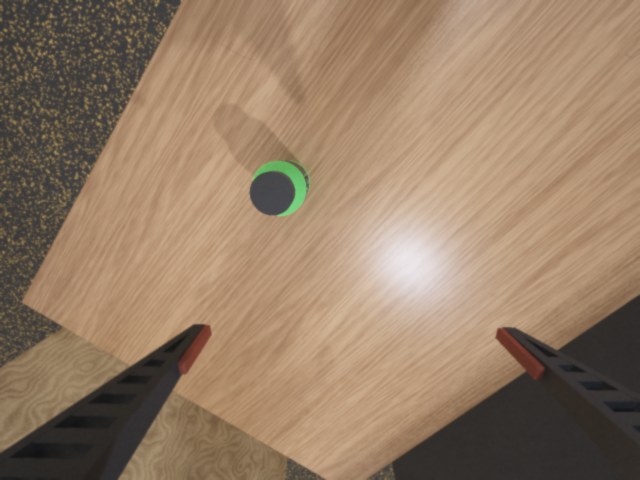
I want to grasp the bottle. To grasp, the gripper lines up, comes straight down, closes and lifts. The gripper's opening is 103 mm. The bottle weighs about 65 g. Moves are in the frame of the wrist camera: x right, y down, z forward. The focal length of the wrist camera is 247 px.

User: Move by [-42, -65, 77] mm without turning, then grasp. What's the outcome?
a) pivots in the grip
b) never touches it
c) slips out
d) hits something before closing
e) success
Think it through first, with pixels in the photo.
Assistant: Open fingertips: [199, 193] and [351, 192]
Their height above the table: 75 mm
Way in: clear.
The fingers overlap it by 10 mm from their tips.
Width at the pads: 27 mm
Once gripped, the pads press on it head-on.
Weight: about 65 g
Center of mass: [283, 186], 1 mm horizontally from the middle of where it's gripped
The pads can hold that.
Answer: e
